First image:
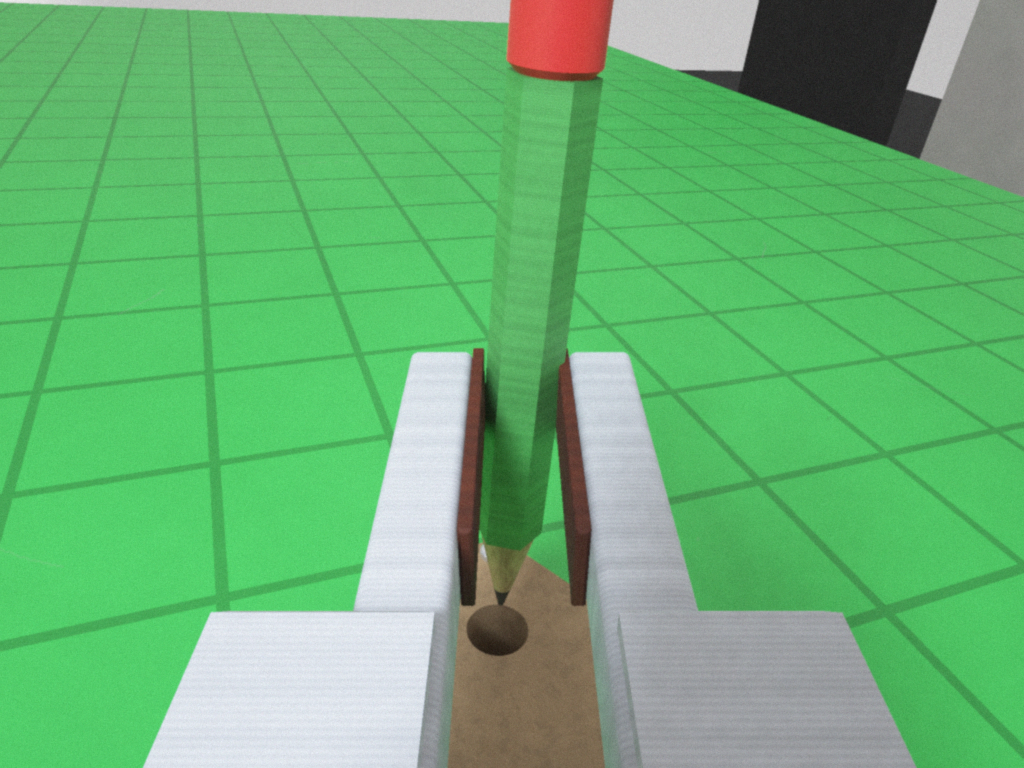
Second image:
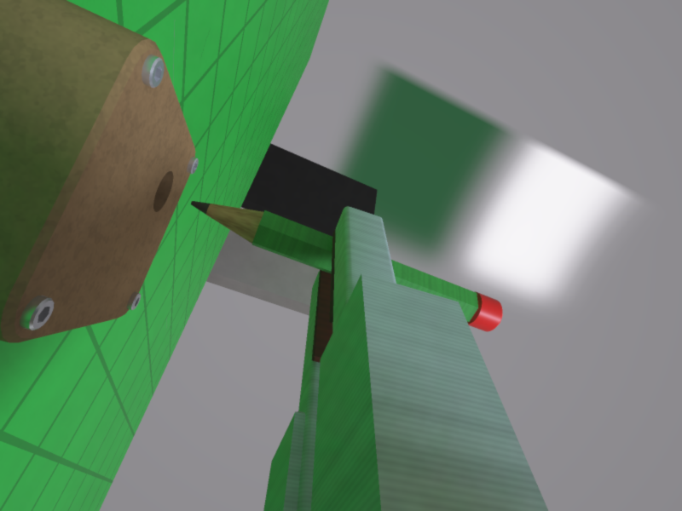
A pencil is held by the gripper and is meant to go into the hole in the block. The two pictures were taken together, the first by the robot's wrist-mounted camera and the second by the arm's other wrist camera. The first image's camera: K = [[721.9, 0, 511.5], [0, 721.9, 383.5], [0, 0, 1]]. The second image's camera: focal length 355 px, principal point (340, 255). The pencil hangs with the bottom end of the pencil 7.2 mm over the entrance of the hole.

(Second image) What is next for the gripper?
It's lined up and straight, so slide it straight in.
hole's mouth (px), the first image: (497, 629)
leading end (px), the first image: (500, 603)
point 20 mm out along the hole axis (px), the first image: (505, 550)
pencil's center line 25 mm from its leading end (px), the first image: (511, 495)
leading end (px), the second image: (191, 202)
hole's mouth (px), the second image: (163, 191)
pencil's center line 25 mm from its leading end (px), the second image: (281, 236)
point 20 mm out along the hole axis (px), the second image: (239, 220)
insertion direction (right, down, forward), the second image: [-0.91, -0.35, -0.22]
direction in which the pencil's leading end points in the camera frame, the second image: [-0.91, -0.35, -0.22]
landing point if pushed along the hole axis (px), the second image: (163, 192)
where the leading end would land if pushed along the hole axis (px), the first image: (498, 629)
